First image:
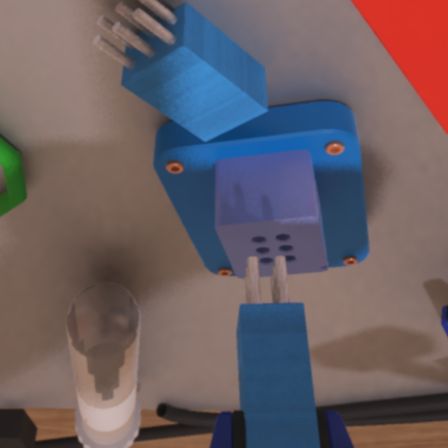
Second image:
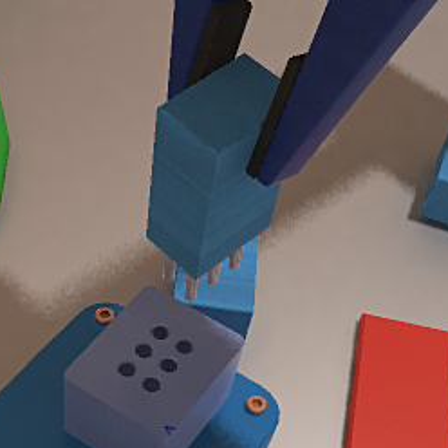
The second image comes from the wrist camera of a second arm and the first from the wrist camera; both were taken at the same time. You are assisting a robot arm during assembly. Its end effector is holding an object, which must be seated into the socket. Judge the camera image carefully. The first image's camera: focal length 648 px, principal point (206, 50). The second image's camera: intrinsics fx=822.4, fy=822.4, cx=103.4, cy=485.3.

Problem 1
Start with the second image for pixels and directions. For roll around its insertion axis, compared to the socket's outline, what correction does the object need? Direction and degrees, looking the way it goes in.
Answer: Counterclockwise 13°

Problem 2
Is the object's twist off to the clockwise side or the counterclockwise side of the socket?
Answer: clockwise

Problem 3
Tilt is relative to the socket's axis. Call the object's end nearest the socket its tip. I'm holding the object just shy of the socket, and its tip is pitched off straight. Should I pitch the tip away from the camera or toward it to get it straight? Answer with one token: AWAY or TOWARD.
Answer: TOWARD

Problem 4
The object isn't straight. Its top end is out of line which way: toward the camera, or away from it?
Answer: toward

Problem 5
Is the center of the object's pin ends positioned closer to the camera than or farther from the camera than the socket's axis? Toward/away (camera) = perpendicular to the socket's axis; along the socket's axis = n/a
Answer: farther

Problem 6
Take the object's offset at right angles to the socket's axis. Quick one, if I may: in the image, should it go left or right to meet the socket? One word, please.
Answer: left

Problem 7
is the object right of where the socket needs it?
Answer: yes

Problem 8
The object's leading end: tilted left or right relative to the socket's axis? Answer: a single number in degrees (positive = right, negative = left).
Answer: 1

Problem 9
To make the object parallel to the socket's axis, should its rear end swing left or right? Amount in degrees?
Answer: right, 1°
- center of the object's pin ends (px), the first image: (264, 267)
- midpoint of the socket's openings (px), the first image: (274, 249)
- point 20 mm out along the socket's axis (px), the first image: (281, 346)
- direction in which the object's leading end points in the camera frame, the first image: [-0.02, -0.78, 0.62]
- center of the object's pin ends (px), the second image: (201, 271)
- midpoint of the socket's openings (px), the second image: (156, 357)
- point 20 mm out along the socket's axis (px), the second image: (170, 273)
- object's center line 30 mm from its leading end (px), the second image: (227, 123)
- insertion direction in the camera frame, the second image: [-0.05, 0.49, 0.87]
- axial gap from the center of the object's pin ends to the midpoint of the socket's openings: 9.6 mm
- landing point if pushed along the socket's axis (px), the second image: (192, 309)
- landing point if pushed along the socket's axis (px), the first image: (261, 222)
